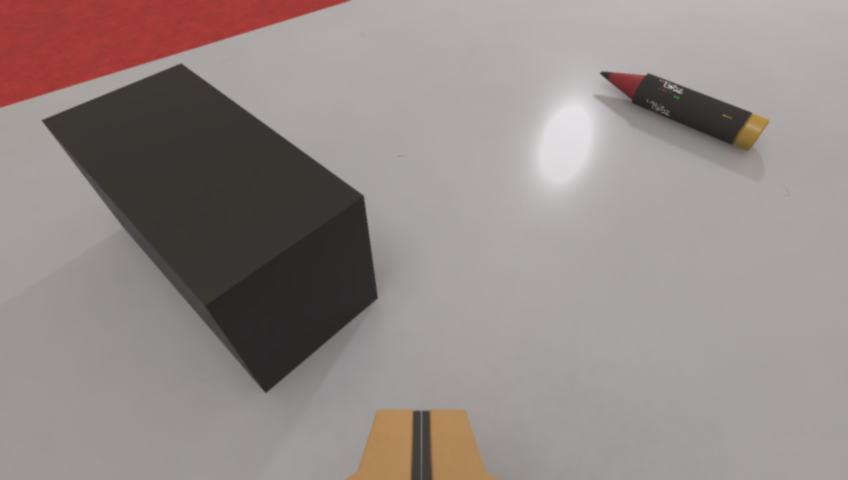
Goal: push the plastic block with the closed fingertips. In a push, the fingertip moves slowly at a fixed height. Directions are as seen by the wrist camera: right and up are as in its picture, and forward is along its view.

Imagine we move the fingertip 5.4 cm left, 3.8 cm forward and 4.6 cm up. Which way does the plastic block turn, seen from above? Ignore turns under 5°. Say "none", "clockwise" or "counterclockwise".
none

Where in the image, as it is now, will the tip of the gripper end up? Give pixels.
(249, 244)
